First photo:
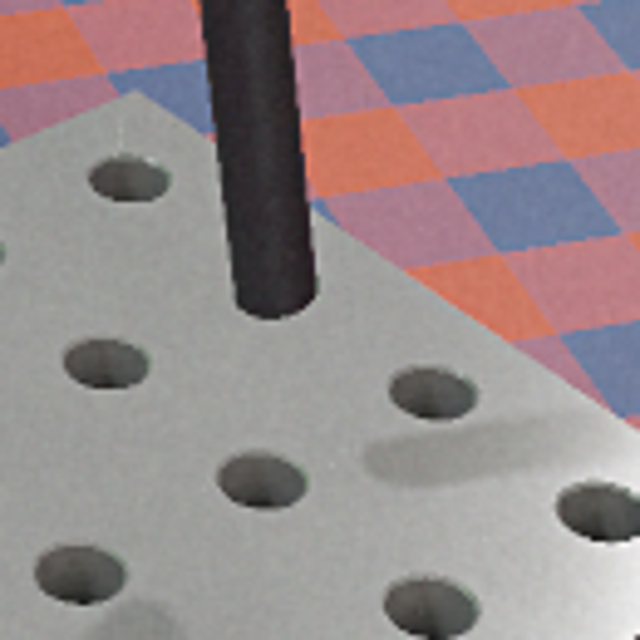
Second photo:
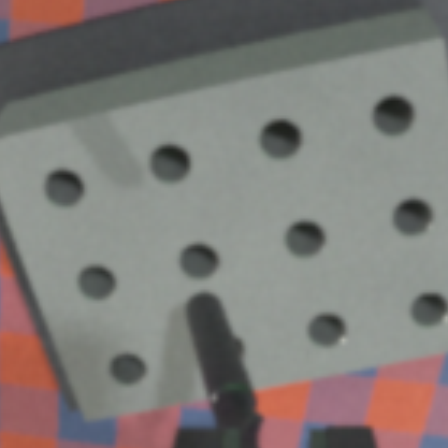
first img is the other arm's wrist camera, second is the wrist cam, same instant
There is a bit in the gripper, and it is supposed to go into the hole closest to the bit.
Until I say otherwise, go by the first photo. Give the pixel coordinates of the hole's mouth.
(262, 478)

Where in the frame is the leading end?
(276, 302)

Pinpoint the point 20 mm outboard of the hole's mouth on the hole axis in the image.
(288, 299)

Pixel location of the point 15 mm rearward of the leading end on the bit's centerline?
(259, 149)

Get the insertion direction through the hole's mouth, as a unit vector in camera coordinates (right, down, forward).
[-0.02, 0.67, 0.74]

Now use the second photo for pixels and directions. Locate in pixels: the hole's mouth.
(198, 262)

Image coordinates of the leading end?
(203, 308)

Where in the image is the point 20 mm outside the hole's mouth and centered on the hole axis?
(192, 312)

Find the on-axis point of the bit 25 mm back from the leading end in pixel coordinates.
(221, 364)

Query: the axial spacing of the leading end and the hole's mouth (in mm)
18.4

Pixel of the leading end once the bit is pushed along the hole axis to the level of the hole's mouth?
(208, 262)

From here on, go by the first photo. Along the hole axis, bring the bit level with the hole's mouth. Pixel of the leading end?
(253, 466)

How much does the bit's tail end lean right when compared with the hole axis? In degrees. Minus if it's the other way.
-13

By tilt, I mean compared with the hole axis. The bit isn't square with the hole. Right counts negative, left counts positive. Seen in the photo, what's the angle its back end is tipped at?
13°

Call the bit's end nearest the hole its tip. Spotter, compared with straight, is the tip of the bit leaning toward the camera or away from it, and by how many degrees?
Toward the camera, 4°

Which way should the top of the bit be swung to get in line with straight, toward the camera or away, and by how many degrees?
Toward the camera, 4°

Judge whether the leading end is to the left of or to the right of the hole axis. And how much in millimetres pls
0.9 mm left

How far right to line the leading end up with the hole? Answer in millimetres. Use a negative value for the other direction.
+0.9

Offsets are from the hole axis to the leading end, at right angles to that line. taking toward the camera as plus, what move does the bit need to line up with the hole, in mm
+1.7 mm

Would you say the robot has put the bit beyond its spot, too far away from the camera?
Yes

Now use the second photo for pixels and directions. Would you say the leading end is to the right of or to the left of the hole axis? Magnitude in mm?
1.9 mm right

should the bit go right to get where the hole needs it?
no

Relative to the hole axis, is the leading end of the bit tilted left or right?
Left
